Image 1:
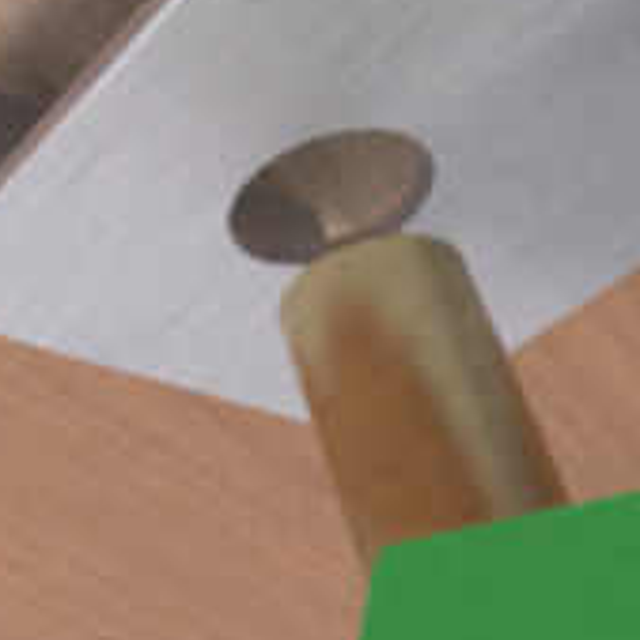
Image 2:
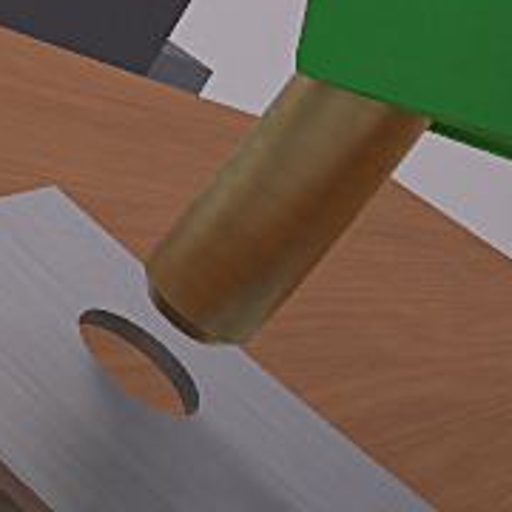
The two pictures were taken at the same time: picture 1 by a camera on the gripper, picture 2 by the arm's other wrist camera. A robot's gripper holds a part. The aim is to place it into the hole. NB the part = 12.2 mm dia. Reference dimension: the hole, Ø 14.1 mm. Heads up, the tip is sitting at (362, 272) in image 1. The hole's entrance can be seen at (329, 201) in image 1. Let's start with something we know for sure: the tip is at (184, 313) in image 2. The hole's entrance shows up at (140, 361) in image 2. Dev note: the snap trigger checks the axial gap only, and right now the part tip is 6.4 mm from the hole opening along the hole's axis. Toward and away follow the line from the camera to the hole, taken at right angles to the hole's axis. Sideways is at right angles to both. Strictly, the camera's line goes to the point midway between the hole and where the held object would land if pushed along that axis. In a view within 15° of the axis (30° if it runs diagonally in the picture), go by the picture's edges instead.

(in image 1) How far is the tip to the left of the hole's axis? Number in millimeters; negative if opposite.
0
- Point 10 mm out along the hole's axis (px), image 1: (373, 314)
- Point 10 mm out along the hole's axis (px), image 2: (211, 283)
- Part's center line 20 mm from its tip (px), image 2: (329, 140)
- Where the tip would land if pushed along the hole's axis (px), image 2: (139, 362)
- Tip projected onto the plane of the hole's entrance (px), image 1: (335, 202)
